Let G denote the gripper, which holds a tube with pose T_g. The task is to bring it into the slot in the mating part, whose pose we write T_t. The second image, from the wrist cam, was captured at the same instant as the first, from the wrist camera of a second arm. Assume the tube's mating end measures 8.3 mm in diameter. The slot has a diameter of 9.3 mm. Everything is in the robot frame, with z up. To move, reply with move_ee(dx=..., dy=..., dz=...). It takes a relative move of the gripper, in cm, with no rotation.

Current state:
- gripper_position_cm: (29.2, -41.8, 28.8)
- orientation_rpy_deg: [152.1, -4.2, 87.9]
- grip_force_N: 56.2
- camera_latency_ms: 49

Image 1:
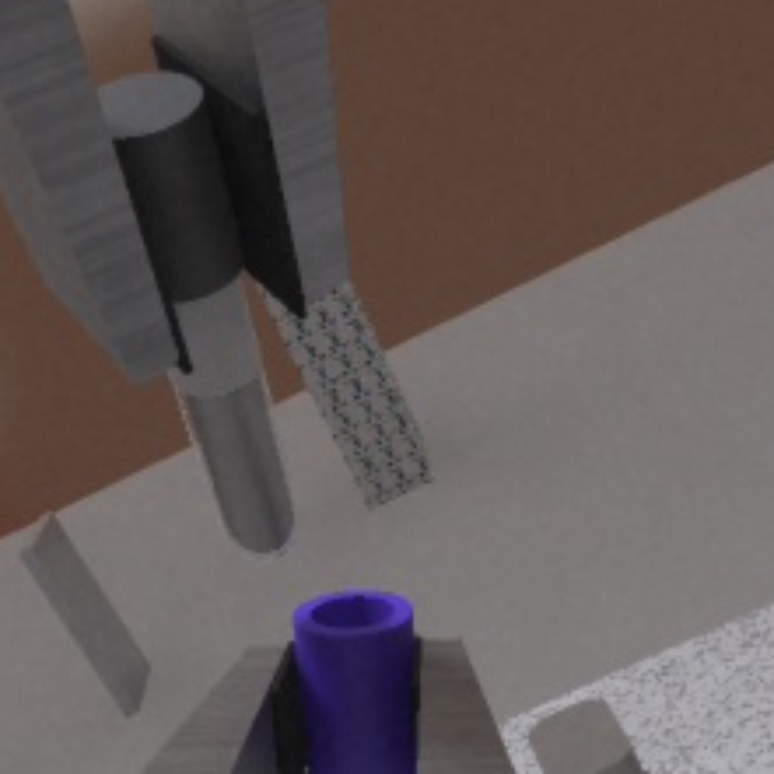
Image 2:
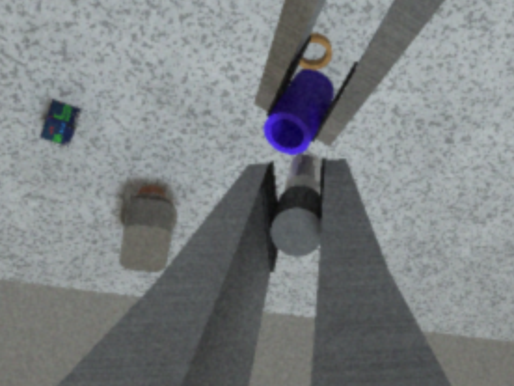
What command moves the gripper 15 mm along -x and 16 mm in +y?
move_ee(dx=-1.5, dy=1.6, dz=0.0)
